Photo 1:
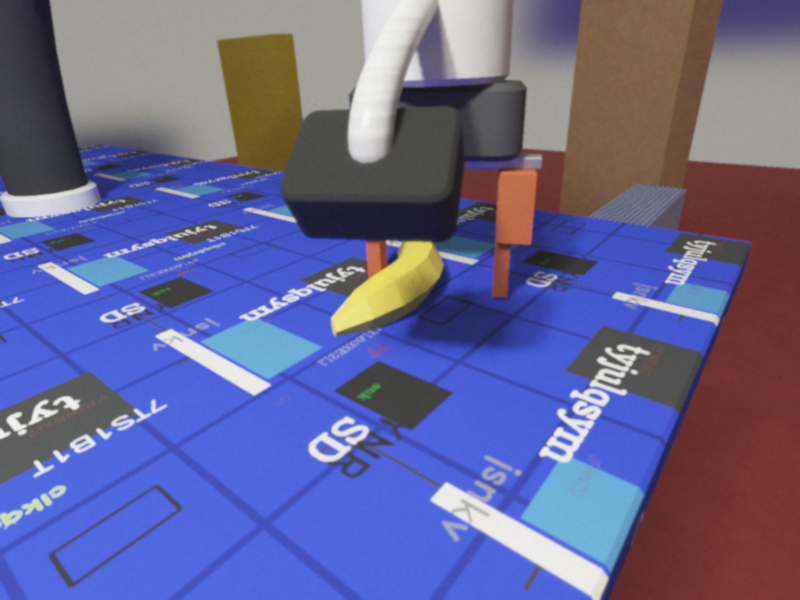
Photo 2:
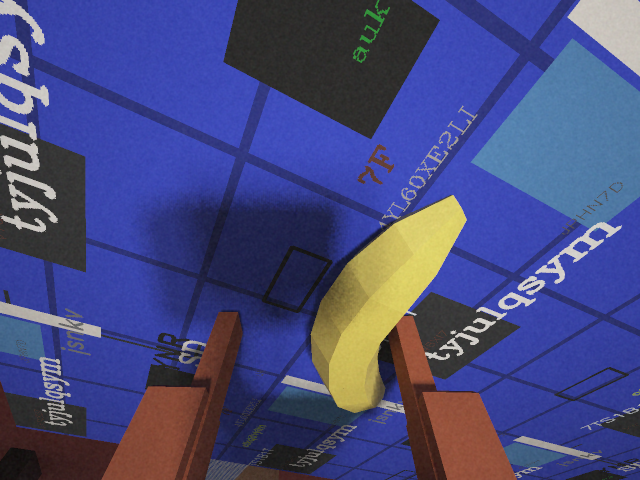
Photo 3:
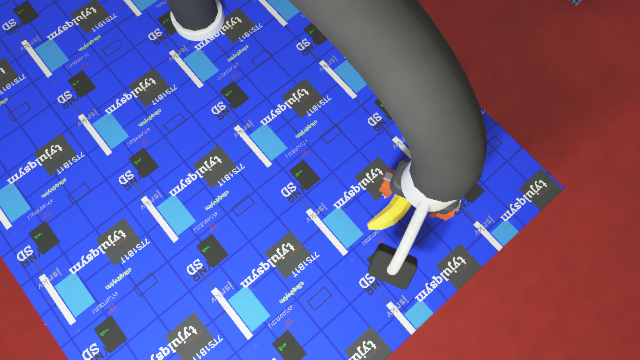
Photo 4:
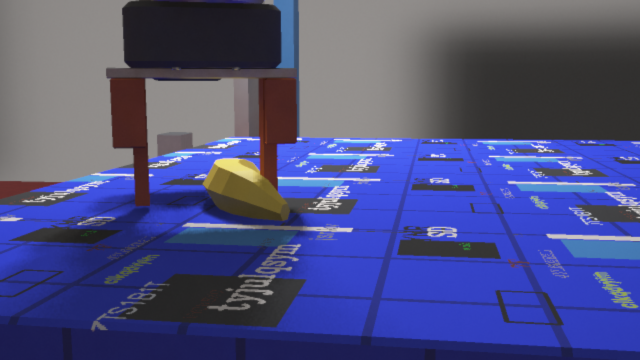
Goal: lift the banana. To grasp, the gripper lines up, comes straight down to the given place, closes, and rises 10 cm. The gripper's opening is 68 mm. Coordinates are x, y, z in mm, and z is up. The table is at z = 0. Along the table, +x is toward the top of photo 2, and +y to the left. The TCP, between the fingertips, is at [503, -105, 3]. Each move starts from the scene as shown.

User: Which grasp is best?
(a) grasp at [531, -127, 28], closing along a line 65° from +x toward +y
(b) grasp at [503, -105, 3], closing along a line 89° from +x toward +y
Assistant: (b)
